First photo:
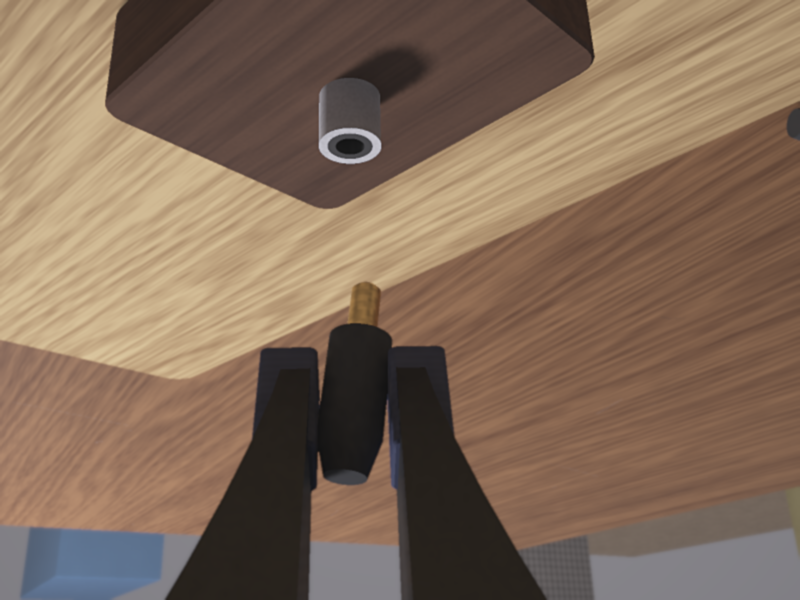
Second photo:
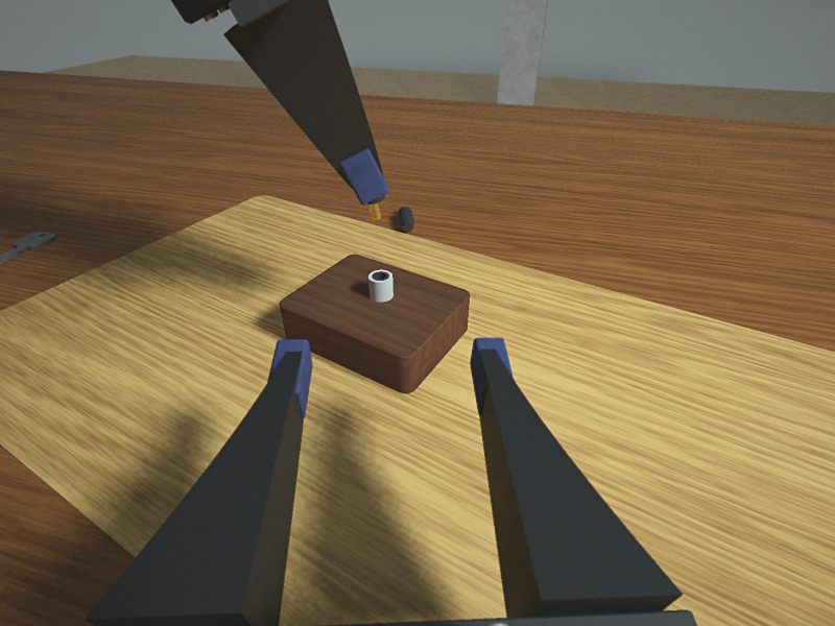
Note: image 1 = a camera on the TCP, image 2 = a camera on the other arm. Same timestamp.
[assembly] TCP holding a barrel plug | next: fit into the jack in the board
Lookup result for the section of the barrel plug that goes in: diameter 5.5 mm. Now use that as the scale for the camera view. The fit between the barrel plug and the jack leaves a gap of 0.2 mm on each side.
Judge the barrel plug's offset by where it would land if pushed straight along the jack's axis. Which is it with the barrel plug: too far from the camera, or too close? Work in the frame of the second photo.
Too far from the camera, 2.9 mm.
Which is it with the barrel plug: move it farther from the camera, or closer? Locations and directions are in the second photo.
Move it closer to the camera, 2.9 mm.
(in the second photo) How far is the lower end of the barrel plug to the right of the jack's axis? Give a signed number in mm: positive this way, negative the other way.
-0.3
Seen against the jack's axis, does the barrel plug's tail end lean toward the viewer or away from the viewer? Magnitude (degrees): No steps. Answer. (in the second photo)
Toward, 7 degrees
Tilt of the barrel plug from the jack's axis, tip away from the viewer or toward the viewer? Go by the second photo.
Away
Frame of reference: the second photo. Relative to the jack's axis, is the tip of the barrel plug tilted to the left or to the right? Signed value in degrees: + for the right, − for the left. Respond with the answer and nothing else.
+7
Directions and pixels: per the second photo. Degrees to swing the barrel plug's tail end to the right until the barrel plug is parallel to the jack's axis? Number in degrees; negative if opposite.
+7
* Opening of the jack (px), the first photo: (350, 146)
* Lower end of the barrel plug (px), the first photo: (366, 287)
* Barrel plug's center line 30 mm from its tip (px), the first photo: (349, 437)
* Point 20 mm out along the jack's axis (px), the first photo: (350, 234)
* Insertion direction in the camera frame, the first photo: [-0.03, -0.91, 0.40]
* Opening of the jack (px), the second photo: (380, 276)
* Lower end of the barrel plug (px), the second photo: (376, 217)
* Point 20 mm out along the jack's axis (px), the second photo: (378, 241)
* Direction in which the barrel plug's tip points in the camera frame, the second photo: [0.10, 0.72, 0.69]
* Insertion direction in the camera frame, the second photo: [0.00, 0.81, 0.59]
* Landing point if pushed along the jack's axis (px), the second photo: (379, 273)
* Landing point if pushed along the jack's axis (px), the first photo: (364, 146)
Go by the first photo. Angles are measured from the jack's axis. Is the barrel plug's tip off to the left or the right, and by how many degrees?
The right, 6°
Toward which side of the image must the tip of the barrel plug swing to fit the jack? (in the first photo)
Left
